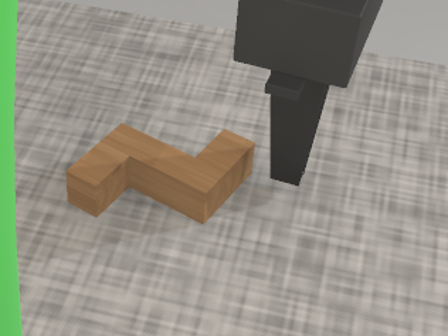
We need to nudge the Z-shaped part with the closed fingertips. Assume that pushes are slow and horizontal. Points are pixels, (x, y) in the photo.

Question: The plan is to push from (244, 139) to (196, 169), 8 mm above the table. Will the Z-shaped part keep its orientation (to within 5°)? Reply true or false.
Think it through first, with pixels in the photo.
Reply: In the photo, it goes mostly left.
The center of mass is at (161, 172). Projected to the push's height, it's at (161, 177).
The push's line passes below the center of mass.
Pushing left, below the center of mass, turns it clockwise.
Answer: false
